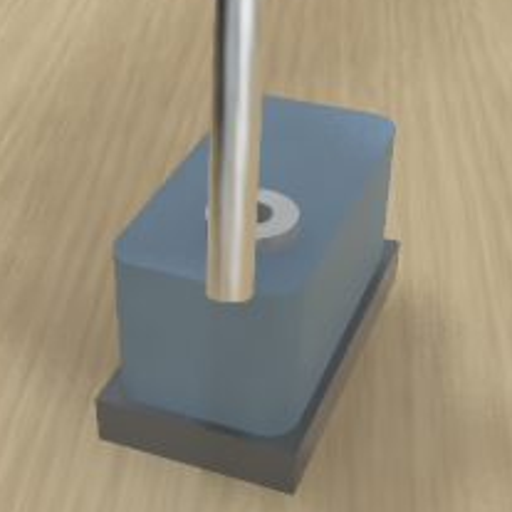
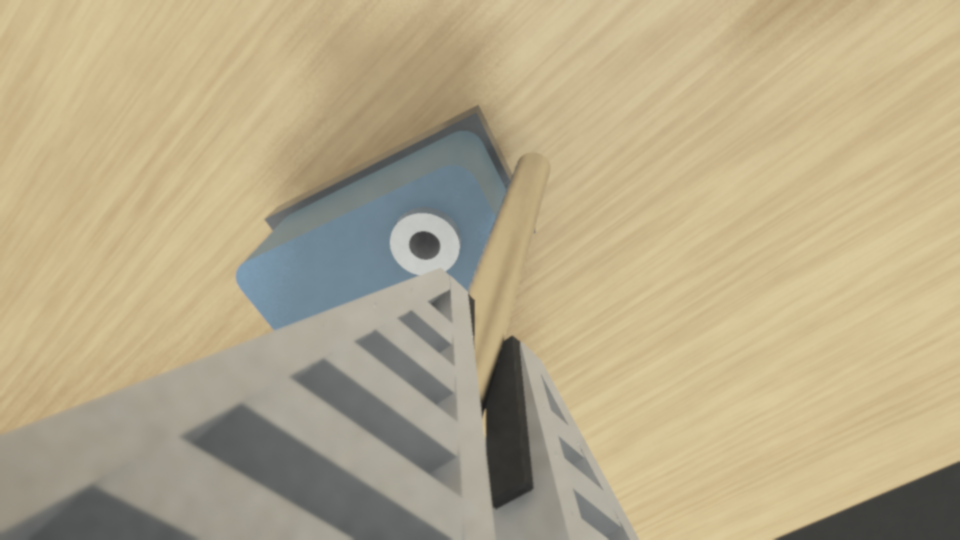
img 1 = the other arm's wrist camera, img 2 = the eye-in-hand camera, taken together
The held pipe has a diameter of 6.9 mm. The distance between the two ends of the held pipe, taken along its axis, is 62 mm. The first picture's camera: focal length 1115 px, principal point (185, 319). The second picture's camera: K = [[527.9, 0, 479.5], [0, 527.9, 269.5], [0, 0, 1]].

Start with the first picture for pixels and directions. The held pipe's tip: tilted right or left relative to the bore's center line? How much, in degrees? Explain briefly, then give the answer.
Tip at (229, 293)
30 mm back along its center line: (236, 88)
If it were straight, that would be at (231, 106)
The difference has a component of 4.9 px right
At about 7.55 px/mm, that's 4.9 / 7.55 = 0.6 mm
Its back end leans asin(0.6 / 30) = 1° that way, so its tip points left
Final answer: 1° left

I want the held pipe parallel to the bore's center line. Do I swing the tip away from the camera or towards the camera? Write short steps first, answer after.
If it were straight, the held pipe would be seen about 54° from end-on
It's seen about 68° from end-on
Its back end leans 68 - 54 = 14° away from the camera, so its tip points towards the camera
Final answer: Away

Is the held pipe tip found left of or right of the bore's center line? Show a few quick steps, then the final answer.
Tip at (229, 293), bore at (252, 212)
Gap along the axis ≈ 5.7 mm
Pushed straight in, it lands at (229, 323)
Its miss has a component of 20.8 px left
Scale that way ≈ 6.25 px/mm
Offset = 20.8 / 6.25 = 3.3 mm
Final answer: Left

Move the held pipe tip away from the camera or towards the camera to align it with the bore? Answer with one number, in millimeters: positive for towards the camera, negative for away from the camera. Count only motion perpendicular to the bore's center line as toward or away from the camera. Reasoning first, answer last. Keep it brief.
The first picture: tip at (229, 293), bore at (252, 212)
The second picture: tip at (533, 168), bore at (424, 245)
Let g be the gap along the axis, d the offset away from the first picture's camera, and s the offset to the right in the first picture
s ≈ -3.3 mm
In the first picture it looks -11.8 mm out along the axis: 0.85 g + 0.53 d + 0.01 s = -11.8
In the second picture it looks -21.4 mm out along the axis: 0.46 g + 0.81 d - 0.36 s = -21.4
Solving: g = 5.5 mm, d = -31.0 mm
Final answer: -31.0

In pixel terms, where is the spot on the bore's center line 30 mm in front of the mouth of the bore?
(255, 47)

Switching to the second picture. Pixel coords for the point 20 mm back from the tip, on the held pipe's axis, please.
(515, 221)

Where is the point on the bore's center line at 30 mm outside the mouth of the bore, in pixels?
(400, 318)

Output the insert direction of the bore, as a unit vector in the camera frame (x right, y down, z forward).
[0.05, -0.48, 0.88]

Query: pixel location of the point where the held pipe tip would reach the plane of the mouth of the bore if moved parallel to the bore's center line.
(532, 159)

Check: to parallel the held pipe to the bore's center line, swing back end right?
Yes
